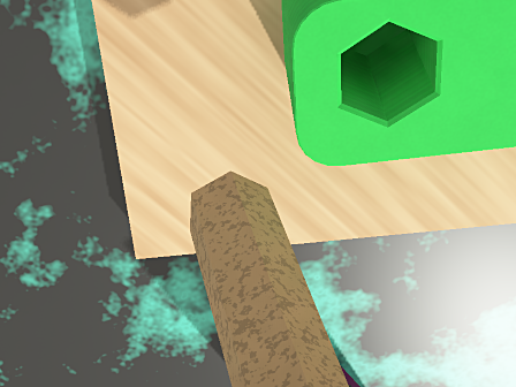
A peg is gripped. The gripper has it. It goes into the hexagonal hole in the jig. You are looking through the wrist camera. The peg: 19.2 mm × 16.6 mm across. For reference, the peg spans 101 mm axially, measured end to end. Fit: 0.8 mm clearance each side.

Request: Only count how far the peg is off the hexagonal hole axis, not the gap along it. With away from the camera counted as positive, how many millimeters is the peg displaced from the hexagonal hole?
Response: 21.7 mm
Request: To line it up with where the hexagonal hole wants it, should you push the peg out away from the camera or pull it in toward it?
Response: Pull in
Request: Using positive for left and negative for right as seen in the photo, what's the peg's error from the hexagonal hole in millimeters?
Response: +36.4 mm
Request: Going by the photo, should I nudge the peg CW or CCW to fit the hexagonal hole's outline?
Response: Nudge it 8° CCW.
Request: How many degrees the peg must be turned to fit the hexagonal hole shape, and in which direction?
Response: 8° counterclockwise
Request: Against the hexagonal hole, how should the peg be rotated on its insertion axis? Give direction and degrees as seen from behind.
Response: Anticlockwise 8°
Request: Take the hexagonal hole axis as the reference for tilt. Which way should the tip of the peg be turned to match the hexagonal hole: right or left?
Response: Right
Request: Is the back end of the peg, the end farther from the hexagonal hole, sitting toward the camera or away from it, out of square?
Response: Away from it
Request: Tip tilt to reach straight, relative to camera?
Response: 3° away from the camera.
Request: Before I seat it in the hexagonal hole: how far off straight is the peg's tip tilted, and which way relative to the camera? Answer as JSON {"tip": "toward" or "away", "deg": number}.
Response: {"tip": "toward", "deg": 3}
